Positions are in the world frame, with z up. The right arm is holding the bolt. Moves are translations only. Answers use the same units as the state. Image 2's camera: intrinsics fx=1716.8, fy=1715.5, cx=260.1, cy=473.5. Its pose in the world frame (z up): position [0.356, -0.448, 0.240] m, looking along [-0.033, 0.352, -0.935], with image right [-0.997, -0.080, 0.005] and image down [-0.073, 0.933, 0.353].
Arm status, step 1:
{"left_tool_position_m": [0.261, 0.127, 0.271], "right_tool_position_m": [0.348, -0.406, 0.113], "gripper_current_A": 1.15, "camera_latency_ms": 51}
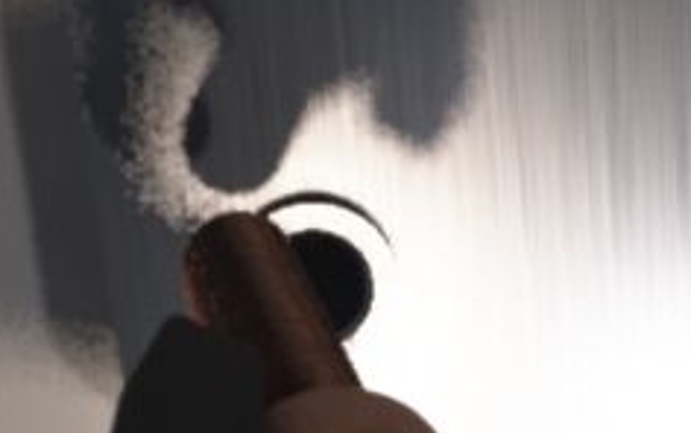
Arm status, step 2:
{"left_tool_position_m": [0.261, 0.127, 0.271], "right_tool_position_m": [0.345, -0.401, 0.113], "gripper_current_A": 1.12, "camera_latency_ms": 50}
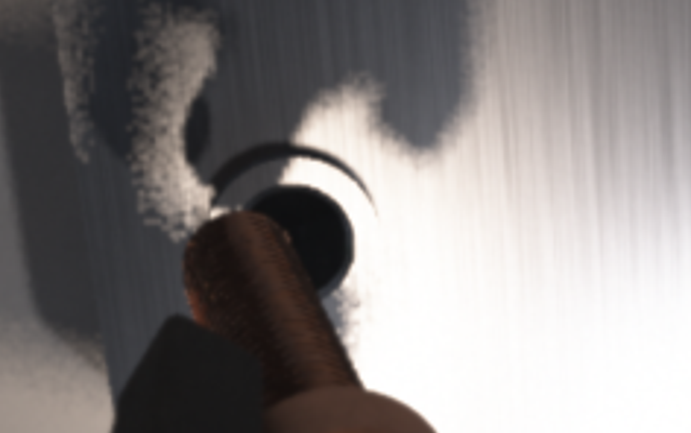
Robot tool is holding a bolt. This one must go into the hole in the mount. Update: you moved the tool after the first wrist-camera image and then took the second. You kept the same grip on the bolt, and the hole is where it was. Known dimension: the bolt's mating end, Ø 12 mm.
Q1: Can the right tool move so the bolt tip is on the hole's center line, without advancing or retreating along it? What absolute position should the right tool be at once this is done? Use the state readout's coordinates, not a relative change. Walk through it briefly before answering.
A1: Now at [0.345, -0.401, 0.113]
Move by [-0.007, 0.003, 0.000]
x: 0.345 - 0.007 = 0.338
y: -0.401 + 0.003 = -0.398
z: 0.113 + 0.000 = 0.113
So: [0.338, -0.398, 0.113]
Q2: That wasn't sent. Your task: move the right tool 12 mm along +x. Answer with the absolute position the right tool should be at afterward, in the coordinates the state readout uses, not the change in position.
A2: [0.357, -0.401, 0.113]
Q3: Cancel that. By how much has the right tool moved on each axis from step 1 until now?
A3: [-0.003, 0.005, 0.000]
